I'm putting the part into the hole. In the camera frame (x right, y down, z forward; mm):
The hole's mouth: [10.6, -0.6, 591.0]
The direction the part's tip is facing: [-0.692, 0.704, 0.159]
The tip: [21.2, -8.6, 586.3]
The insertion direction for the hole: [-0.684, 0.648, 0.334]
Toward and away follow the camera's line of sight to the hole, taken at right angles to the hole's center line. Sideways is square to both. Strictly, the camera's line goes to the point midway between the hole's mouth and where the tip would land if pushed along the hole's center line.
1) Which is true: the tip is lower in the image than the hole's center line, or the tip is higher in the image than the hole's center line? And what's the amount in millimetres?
lower, 1.5 mm
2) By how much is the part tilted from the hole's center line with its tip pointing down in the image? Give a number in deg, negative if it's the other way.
2.2
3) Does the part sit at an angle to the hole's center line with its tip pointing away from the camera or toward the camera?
toward
